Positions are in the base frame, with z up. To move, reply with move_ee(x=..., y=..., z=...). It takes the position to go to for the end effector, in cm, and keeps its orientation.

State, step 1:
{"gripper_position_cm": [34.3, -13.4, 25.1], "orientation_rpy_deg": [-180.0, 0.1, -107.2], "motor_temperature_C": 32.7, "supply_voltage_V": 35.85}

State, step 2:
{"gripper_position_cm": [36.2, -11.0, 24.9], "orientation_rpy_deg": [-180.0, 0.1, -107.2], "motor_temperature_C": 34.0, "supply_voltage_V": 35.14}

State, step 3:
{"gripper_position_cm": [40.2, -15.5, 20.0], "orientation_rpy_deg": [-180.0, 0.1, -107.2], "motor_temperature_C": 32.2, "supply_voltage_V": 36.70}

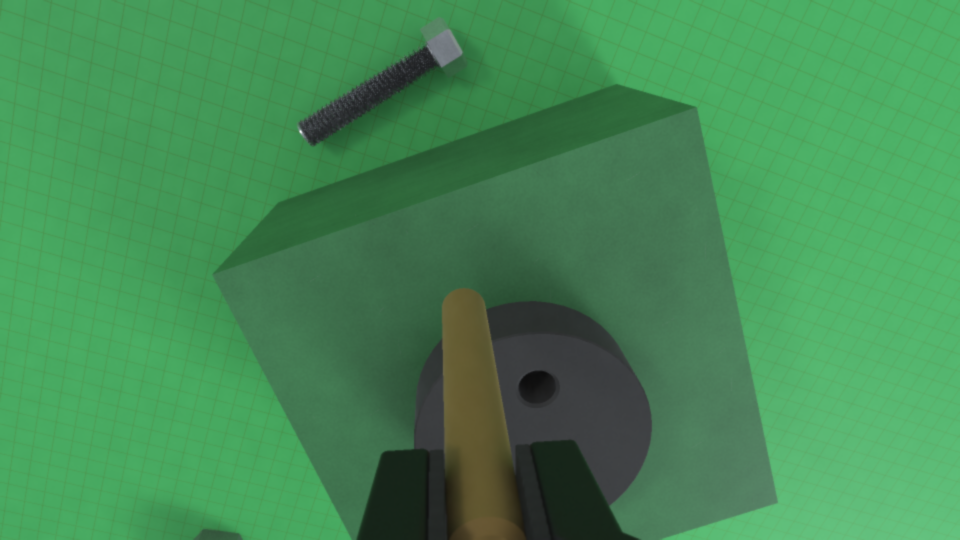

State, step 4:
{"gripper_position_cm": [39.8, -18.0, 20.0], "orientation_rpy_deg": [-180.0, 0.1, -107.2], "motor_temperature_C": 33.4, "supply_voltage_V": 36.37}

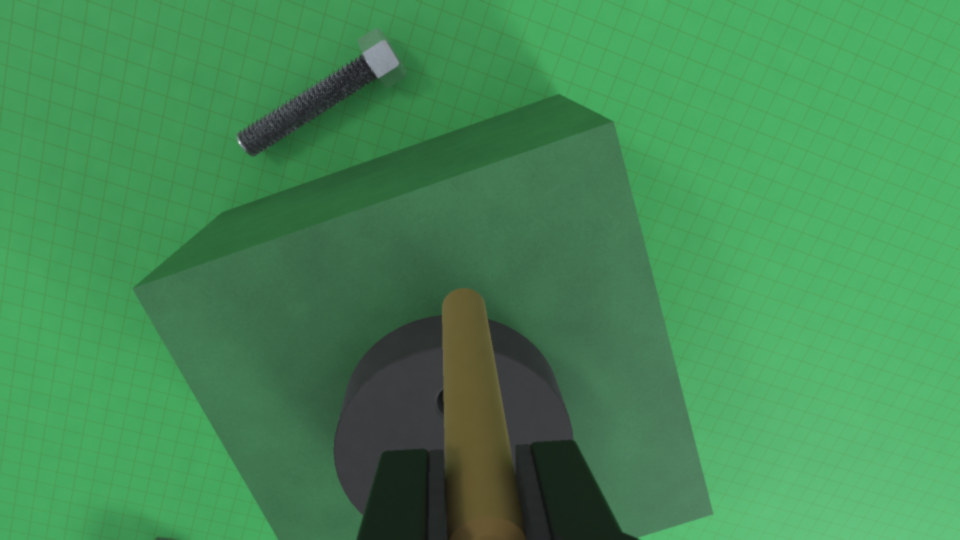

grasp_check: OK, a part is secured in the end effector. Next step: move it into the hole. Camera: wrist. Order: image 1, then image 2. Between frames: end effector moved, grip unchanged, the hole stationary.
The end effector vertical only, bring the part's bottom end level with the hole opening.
move_ee(x=39.8, y=-18.0, z=17.9)
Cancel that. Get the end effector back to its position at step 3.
move_ee(x=40.2, y=-15.5, z=20.0)
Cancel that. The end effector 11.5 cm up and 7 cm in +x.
move_ee(x=46.8, y=-18.0, z=31.5)
